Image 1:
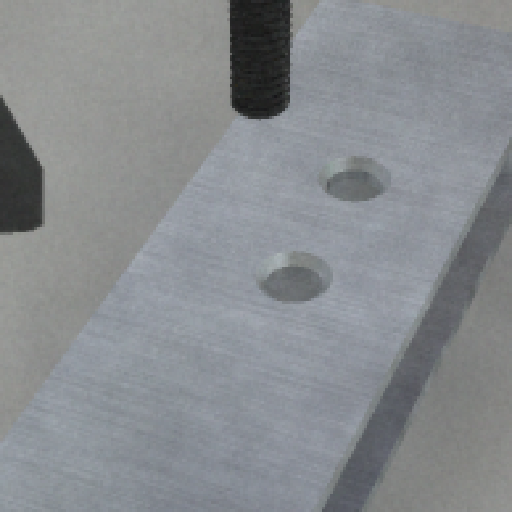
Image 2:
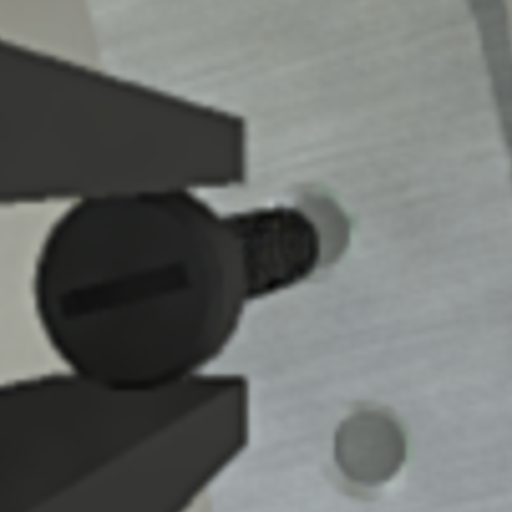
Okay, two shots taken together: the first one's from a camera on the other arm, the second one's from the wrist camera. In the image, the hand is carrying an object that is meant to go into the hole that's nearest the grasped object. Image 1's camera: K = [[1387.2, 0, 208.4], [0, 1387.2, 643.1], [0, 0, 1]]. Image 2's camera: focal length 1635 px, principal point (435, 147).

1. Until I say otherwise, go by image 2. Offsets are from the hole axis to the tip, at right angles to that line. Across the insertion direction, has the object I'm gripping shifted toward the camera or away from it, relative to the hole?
It has shifted toward the camera.
